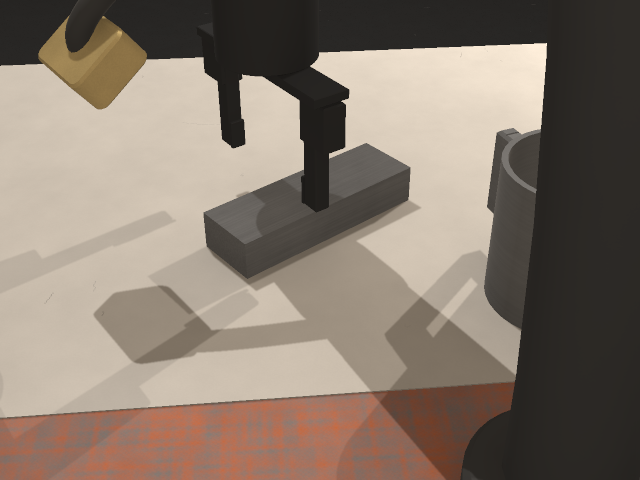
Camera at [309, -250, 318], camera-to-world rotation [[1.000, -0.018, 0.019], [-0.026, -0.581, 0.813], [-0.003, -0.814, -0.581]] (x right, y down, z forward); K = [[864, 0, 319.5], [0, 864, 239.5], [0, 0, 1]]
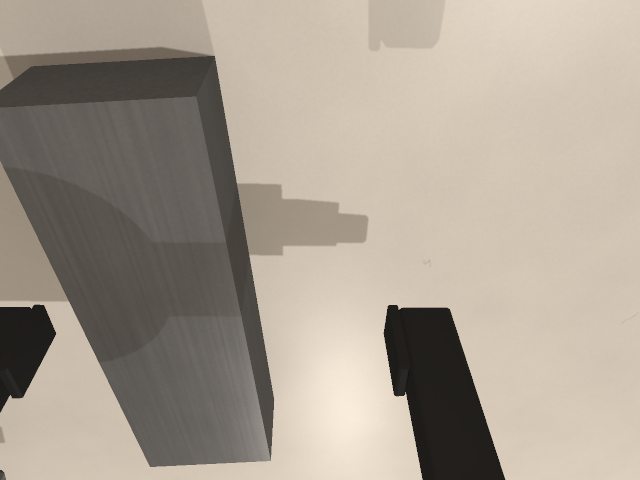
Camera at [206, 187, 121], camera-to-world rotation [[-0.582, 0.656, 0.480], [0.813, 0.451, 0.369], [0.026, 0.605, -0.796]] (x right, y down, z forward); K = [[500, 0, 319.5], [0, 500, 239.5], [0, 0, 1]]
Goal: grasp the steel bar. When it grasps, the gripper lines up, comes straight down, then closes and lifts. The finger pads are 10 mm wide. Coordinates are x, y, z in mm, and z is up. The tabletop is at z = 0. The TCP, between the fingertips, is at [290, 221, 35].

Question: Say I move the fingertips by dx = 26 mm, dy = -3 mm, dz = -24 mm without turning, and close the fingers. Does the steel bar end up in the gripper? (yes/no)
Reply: yes

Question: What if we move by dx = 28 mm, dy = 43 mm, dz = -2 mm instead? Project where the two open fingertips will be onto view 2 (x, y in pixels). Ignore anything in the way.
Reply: [168, 425] and [433, 423]
